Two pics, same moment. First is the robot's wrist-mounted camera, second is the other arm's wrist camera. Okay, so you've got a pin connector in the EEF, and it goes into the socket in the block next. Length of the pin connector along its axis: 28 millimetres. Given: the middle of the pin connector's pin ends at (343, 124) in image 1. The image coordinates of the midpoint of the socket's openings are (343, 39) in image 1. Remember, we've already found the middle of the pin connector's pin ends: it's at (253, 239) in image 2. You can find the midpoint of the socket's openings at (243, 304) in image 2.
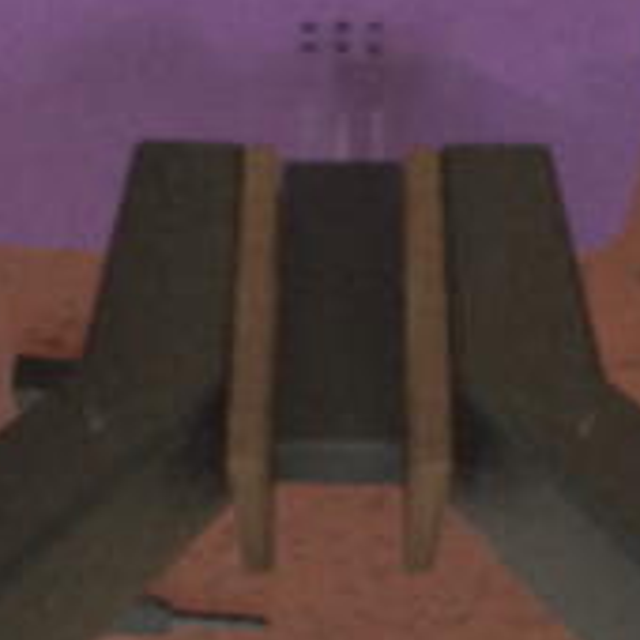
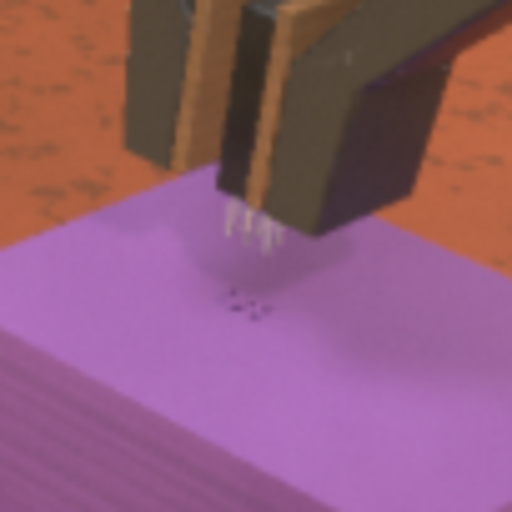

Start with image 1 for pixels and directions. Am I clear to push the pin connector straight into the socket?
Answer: Yes. It's lined up and straight, so slide it straight in.
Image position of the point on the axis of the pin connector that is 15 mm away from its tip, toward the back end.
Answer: (341, 292)
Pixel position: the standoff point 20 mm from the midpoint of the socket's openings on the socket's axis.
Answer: (341, 251)
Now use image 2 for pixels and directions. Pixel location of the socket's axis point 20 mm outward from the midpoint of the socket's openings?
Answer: (269, 149)
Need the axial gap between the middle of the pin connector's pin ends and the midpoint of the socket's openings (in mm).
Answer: 9
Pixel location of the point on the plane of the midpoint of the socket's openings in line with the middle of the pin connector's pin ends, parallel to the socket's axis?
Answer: (242, 304)
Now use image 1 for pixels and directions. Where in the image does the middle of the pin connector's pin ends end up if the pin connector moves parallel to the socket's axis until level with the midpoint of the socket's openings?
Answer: (343, 39)
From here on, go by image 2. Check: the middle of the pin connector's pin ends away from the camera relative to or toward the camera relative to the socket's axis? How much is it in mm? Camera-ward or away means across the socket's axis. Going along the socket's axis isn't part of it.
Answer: 0 mm
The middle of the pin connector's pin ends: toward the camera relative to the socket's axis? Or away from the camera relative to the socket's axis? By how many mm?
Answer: 0 mm
